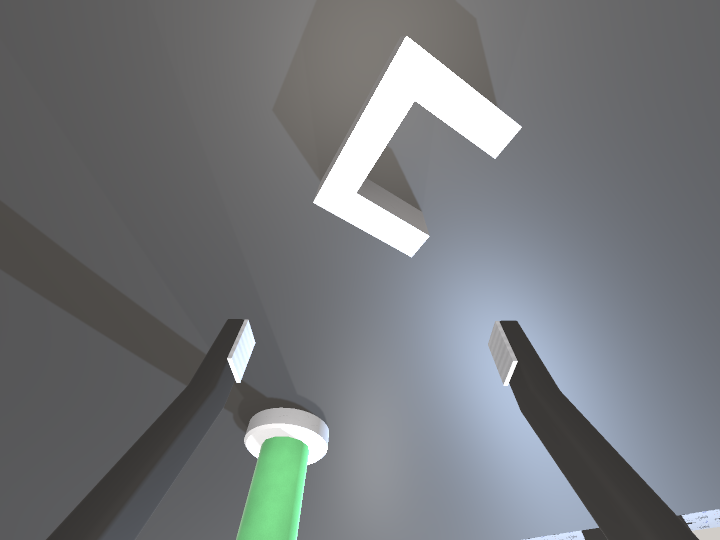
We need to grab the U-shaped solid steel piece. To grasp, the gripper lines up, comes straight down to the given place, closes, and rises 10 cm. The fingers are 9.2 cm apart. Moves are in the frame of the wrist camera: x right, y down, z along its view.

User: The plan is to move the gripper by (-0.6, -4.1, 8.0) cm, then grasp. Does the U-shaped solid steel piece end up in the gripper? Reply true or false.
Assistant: false
